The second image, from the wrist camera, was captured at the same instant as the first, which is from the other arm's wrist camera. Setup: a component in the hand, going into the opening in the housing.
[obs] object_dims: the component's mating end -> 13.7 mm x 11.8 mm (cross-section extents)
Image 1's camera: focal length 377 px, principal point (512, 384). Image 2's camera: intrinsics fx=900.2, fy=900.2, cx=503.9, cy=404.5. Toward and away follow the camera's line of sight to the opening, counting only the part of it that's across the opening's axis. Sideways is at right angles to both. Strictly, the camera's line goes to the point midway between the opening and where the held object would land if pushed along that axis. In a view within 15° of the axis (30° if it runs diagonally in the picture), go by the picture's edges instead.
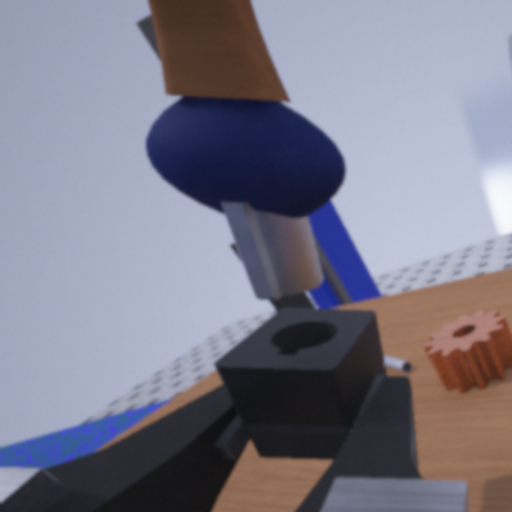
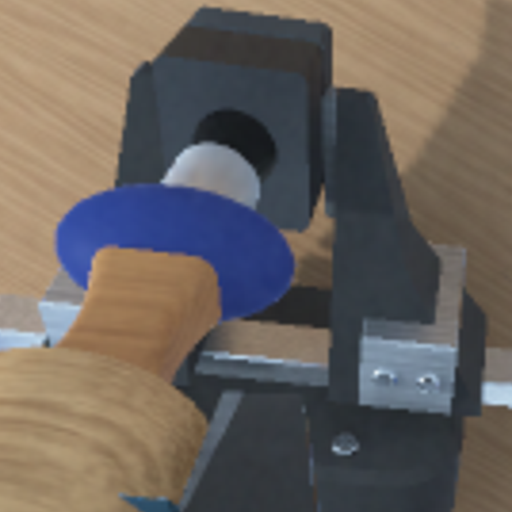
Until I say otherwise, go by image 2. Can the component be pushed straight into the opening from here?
Yes. It's lined up and straight, so push it straight in.
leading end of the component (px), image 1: (289, 284)
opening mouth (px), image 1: (305, 334)
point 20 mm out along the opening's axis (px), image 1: (272, 228)
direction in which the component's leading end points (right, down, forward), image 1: [-0.04, 0.82, 0.57]
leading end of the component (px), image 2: (217, 182)
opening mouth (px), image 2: (235, 149)
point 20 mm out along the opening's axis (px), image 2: (198, 215)
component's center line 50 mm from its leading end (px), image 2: (86, 419)
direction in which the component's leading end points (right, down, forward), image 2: [0.01, -0.64, 0.77]
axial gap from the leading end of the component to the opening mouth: 10.4 mm
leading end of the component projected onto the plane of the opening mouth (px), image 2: (235, 150)
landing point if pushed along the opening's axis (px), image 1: (305, 334)

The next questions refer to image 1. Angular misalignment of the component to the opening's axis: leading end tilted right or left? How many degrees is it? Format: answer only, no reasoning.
left, 0.2°

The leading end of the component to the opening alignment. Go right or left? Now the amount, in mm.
0.0 mm
